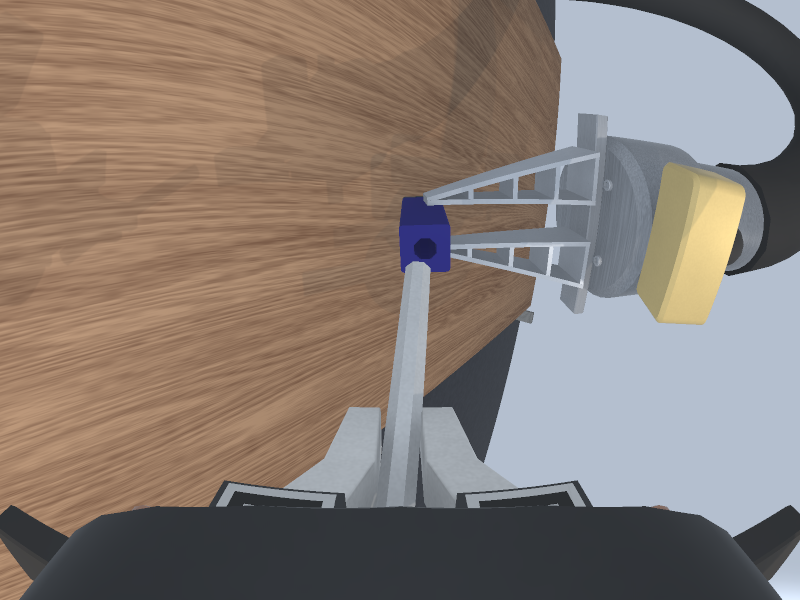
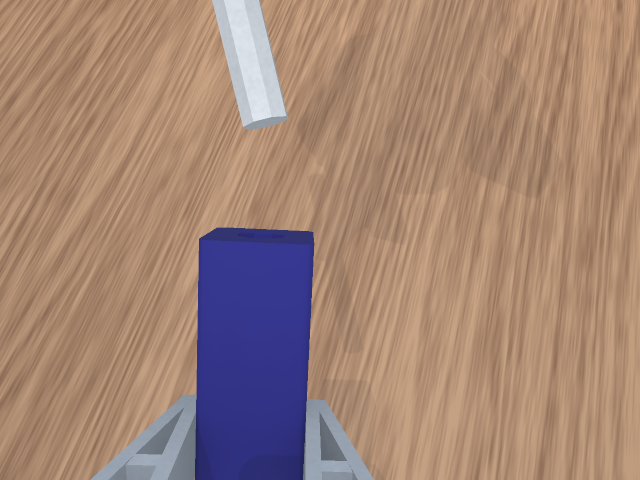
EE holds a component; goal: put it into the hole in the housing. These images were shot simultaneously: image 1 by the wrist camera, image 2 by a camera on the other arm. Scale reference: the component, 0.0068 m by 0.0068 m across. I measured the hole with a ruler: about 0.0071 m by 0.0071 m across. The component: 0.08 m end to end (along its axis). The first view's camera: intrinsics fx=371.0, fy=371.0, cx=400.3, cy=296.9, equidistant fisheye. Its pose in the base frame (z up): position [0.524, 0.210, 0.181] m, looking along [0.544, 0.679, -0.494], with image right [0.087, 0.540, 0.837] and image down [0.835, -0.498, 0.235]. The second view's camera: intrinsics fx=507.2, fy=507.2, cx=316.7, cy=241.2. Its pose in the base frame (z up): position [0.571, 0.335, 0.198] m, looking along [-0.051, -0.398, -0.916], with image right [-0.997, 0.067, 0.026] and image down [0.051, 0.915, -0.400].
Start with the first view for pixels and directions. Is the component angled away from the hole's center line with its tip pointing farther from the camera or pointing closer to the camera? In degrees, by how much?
Closer, 16 degrees
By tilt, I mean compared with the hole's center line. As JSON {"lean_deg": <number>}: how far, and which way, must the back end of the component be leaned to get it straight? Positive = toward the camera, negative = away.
{"lean_deg": 16}
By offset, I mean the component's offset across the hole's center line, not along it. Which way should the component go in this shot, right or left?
It should go right.
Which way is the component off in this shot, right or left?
It's off to the left.
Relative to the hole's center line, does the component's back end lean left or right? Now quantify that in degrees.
Left, 5 degrees
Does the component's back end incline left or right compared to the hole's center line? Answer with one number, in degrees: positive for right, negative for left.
-5
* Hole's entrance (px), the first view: (425, 249)
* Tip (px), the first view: (417, 271)
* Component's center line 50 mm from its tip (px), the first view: (402, 442)
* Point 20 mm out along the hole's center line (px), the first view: (427, 275)
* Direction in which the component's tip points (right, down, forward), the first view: [0.09, -0.69, 0.71]
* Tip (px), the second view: (266, 123)
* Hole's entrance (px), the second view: (261, 235)
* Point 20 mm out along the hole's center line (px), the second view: (265, 101)
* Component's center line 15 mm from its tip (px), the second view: (242, 26)
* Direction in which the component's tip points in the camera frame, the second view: [0.23, 0.97, 0.06]
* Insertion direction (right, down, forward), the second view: [-0.05, 0.99, 0.14]
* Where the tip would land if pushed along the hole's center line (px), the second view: (262, 233)
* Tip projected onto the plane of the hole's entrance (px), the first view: (417, 249)
